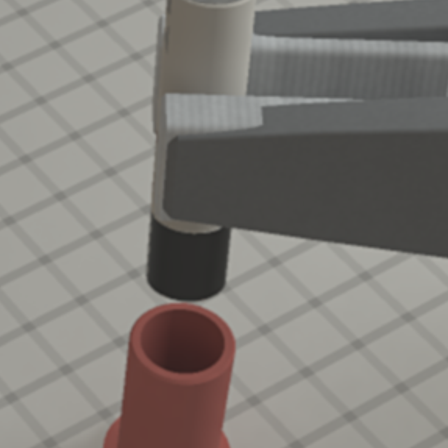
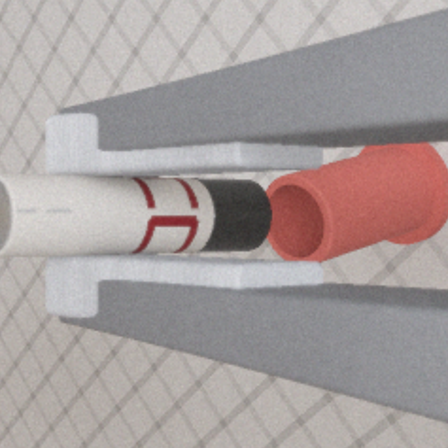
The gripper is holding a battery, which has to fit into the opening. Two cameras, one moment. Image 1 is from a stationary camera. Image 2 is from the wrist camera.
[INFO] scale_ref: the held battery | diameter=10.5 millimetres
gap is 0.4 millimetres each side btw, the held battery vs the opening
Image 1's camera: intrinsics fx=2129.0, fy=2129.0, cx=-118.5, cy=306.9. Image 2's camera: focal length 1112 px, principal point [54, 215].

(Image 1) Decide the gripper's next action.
Swing the battery's back end 2 degrees right and 11 degrees toward the camera, pivoting on its leading end. Shift the battery 0.7 mm right and 2.7 mm toward the camera. Then guide it straight in.
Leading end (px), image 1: [185, 279]
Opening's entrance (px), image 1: [182, 341]
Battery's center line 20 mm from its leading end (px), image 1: [197, 152]
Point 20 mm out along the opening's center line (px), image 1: [196, 239]
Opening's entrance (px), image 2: [294, 221]
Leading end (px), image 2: [247, 215]
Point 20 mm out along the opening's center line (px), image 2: [198, 250]
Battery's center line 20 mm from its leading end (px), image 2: [141, 215]
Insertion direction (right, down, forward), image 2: [0.80, -0.20, 0.57]
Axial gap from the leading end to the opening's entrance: 9.2 mm
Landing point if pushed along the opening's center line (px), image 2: [290, 203]
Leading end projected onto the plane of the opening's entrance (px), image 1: [179, 325]
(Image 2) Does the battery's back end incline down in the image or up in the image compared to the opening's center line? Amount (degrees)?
Up, 11 degrees
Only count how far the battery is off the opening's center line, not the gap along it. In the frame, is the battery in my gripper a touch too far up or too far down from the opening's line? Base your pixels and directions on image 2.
up
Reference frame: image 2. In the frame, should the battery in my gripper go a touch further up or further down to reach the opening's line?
down
